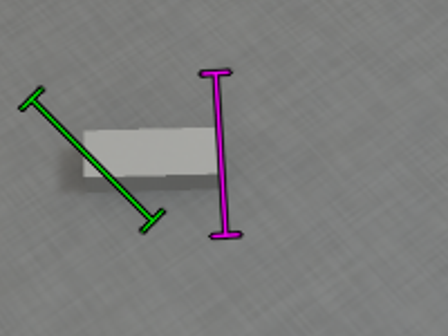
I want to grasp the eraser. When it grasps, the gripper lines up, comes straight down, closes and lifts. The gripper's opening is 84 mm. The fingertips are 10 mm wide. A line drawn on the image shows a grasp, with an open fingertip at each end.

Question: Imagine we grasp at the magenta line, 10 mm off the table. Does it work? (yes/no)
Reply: yes
